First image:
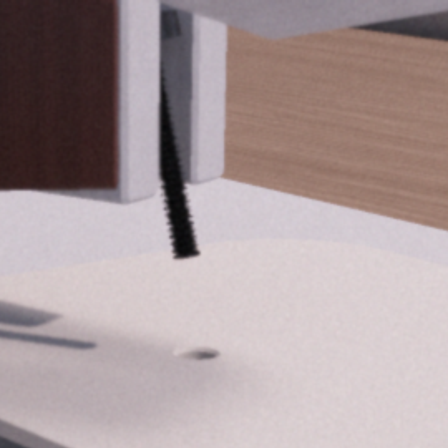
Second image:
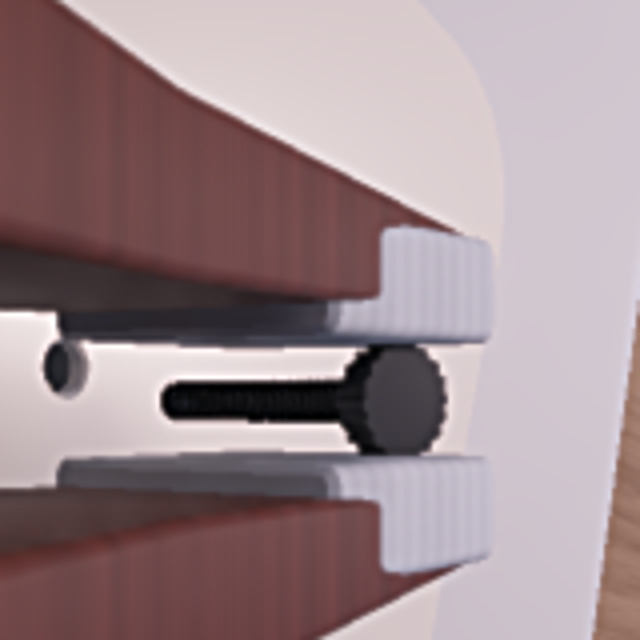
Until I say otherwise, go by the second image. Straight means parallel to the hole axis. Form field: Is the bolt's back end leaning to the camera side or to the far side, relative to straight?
The back end leans 13° to the camera side.

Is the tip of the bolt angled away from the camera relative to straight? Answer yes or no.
yes

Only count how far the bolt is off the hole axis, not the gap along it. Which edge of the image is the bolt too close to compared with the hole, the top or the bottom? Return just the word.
bottom

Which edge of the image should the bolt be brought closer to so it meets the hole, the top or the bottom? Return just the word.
top

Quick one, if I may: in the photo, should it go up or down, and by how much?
Up, 3 mm
